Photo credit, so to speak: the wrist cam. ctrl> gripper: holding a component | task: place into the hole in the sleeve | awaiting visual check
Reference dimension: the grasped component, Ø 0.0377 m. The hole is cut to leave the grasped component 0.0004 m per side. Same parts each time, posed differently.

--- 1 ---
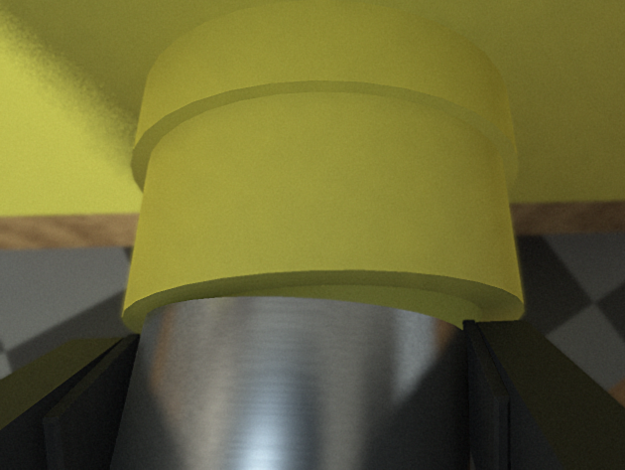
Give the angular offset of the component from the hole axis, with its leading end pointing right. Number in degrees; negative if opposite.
+4
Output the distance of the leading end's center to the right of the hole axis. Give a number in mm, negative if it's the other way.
-2.5
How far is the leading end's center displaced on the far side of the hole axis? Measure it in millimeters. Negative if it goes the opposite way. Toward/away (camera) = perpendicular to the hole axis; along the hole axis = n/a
-2.5
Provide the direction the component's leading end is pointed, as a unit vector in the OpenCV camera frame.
[0.03, -0.89, 0.46]
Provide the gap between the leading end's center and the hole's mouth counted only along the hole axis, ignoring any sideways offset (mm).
1.6

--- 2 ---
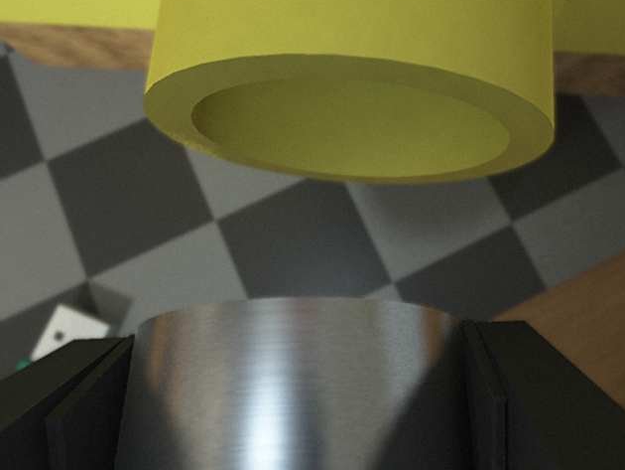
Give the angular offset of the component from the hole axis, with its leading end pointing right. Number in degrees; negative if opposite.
-4
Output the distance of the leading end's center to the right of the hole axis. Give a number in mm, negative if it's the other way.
-3.9
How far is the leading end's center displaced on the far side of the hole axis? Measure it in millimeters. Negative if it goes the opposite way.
+4.4
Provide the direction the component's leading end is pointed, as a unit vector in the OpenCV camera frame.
[-0.04, -0.89, 0.45]
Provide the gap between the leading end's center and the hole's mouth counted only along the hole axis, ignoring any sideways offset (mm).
23.8

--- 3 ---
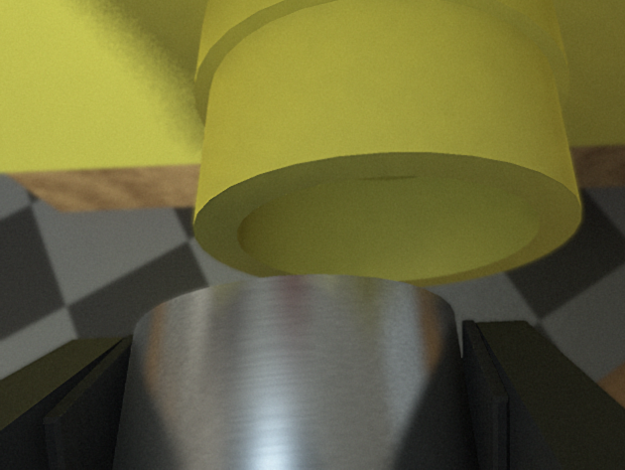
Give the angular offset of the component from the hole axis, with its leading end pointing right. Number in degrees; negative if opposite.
-2
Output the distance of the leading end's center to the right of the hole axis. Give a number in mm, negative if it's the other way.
-11.1
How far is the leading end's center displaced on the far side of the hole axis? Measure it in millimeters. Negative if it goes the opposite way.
+1.7
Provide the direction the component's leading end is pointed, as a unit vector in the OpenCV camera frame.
[-0.10, -0.83, 0.54]
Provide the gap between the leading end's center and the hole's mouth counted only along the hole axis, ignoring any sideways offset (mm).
11.2
